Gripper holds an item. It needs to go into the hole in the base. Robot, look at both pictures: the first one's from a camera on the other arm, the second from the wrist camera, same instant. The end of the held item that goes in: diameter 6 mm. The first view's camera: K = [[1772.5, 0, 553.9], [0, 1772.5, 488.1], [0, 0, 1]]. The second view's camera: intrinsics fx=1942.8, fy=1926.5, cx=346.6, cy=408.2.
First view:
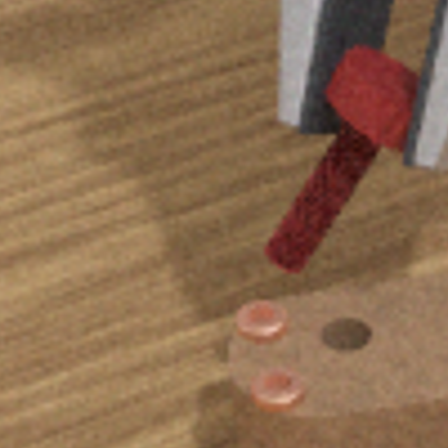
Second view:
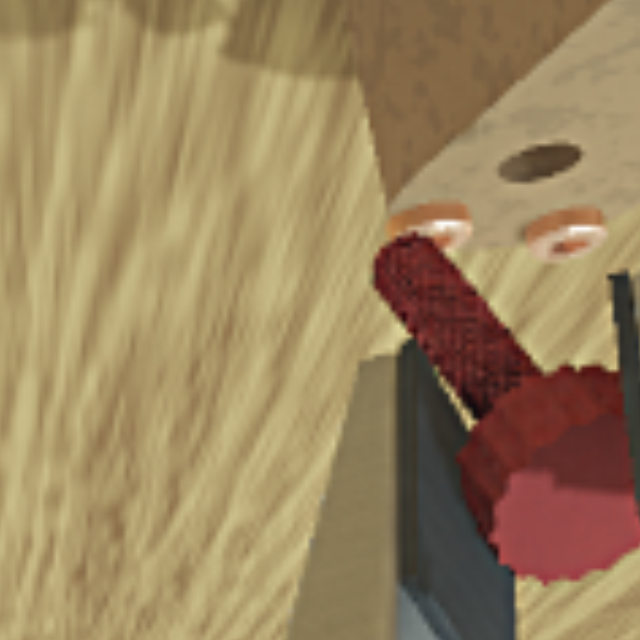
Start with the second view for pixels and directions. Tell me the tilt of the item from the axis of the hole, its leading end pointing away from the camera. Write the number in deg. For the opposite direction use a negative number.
30
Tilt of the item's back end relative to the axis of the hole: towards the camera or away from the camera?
Towards
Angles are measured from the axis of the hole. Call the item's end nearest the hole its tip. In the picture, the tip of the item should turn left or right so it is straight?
right
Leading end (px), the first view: (282,259)
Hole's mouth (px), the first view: (345,334)
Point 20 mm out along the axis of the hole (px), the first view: (336,211)
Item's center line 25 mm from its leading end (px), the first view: (379,110)
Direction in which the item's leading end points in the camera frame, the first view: [-0.56, 0.69, 0.46]
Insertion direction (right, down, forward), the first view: [-0.03, 0.69, 0.72]
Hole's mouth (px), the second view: (539,163)
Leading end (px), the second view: (404,263)
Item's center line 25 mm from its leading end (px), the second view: (559,460)
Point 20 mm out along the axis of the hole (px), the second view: (599,406)
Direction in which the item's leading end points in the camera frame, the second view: [-0.39, -0.58, 0.72]
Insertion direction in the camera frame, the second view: [-0.19, -0.94, 0.29]
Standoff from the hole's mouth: 5.9 mm
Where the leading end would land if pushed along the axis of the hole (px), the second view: (389,194)
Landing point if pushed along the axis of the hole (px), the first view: (286,294)
